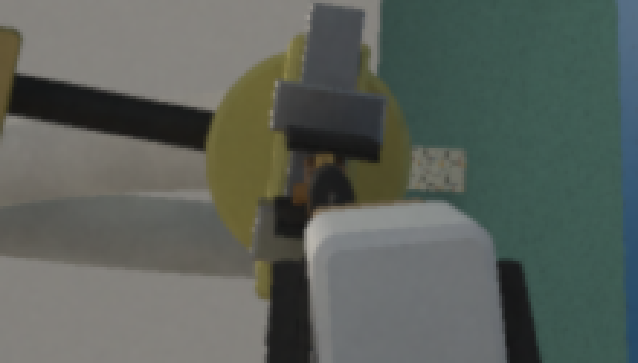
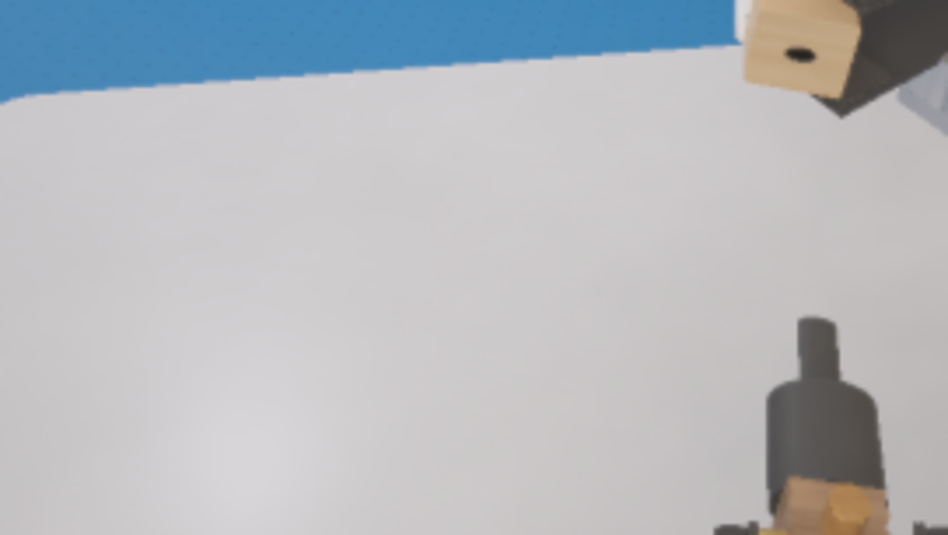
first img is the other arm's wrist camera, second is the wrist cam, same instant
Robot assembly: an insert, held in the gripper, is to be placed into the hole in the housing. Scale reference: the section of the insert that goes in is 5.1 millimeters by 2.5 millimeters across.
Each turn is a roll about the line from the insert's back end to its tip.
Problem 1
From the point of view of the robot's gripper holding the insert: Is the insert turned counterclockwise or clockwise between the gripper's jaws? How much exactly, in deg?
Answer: clockwise, 12 degrees
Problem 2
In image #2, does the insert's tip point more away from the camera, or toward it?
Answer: away
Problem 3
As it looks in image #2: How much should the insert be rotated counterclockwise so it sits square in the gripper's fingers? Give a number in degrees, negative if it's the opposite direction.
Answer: 12
